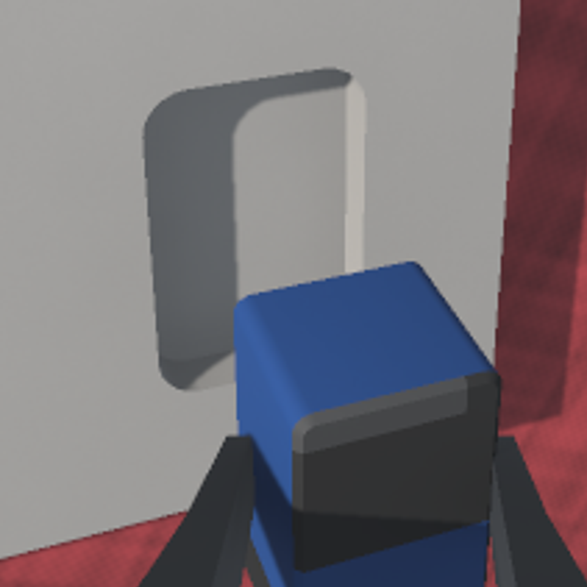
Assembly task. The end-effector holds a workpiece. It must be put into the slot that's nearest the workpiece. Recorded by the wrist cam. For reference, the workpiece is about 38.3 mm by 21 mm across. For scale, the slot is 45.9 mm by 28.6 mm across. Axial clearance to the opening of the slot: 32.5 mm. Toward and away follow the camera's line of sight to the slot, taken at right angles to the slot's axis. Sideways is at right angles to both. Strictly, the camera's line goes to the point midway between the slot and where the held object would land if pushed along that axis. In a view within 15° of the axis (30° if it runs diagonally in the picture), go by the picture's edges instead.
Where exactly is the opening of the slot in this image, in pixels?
(260, 236)

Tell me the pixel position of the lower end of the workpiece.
(328, 415)

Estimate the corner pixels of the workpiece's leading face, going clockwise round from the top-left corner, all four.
(238, 298), (414, 261), (404, 515), (247, 559)

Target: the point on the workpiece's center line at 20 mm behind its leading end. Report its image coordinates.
(395, 544)

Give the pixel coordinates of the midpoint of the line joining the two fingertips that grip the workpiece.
(370, 467)

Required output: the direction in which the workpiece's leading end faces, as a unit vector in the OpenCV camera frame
[-0.37, -0.45, 0.81]

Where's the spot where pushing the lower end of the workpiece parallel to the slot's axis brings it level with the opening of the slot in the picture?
(244, 257)

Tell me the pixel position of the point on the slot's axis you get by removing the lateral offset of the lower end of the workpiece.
(346, 392)

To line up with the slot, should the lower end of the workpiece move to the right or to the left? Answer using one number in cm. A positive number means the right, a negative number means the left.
0.30

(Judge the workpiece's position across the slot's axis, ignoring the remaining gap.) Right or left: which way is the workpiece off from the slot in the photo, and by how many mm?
Left, 3.0 mm

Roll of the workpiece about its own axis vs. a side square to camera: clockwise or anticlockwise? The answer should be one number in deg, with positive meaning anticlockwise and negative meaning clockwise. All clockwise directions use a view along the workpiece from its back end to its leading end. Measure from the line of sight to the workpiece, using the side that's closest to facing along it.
-21

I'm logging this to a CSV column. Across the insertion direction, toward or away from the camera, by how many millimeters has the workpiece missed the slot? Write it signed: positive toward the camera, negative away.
-1.7

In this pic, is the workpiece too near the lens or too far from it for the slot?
Too far

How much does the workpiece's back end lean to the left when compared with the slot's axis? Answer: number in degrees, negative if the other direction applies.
0

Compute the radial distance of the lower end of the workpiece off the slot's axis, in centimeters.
0.35 cm
